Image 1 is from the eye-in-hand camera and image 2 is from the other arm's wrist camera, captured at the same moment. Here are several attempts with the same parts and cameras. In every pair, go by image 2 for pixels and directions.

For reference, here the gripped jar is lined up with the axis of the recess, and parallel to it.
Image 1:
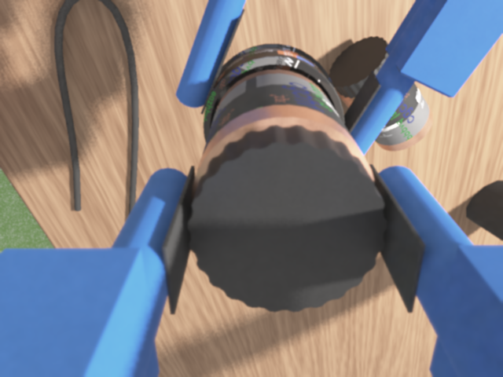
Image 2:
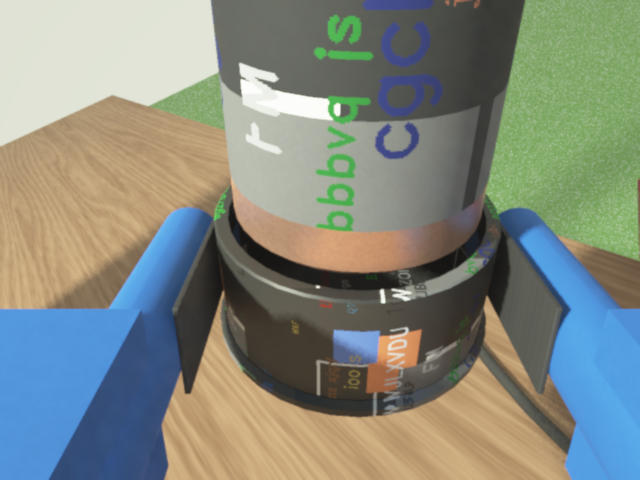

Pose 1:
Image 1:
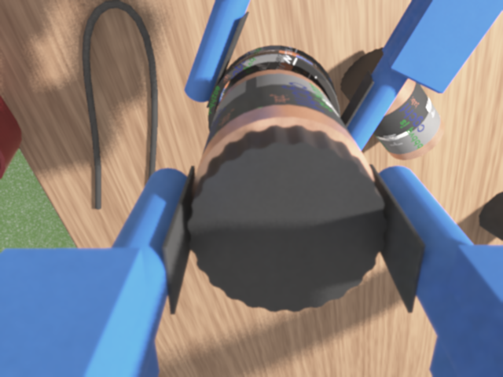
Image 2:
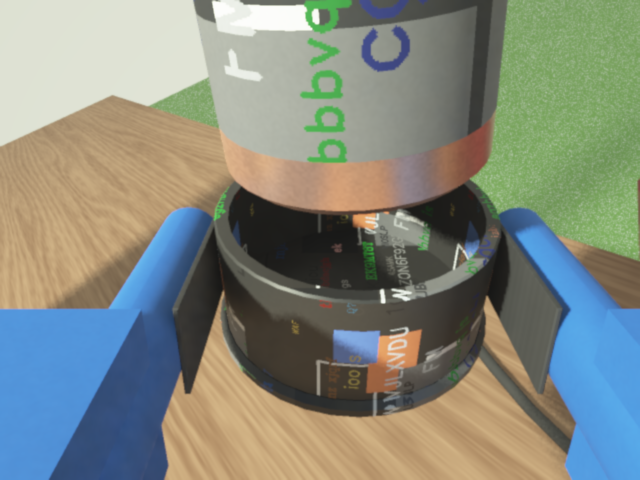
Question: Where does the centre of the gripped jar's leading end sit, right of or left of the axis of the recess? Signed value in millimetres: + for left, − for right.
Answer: 0
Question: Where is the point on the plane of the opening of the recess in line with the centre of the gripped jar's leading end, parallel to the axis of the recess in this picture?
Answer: (354, 208)

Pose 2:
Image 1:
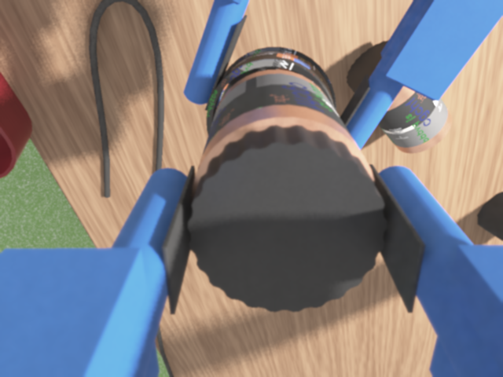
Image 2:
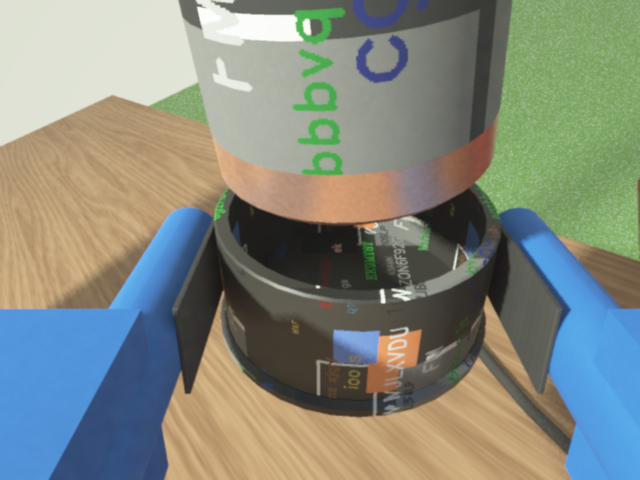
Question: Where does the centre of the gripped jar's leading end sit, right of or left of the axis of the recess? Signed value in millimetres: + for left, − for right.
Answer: 1
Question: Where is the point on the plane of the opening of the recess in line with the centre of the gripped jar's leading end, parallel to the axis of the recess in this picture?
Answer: (352, 217)

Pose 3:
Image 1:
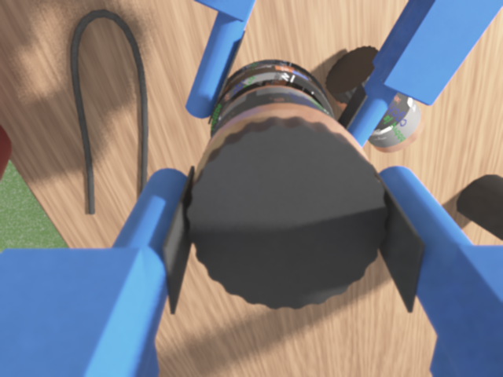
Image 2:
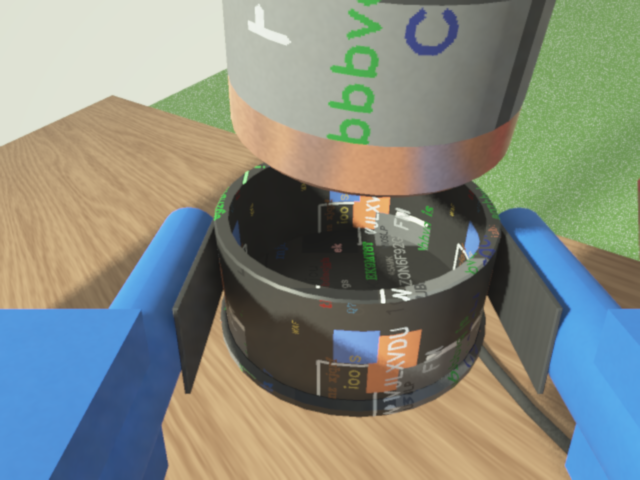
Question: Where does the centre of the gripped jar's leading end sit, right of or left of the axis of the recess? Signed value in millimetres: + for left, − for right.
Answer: -2
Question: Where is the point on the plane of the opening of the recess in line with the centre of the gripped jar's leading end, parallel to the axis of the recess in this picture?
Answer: (364, 212)
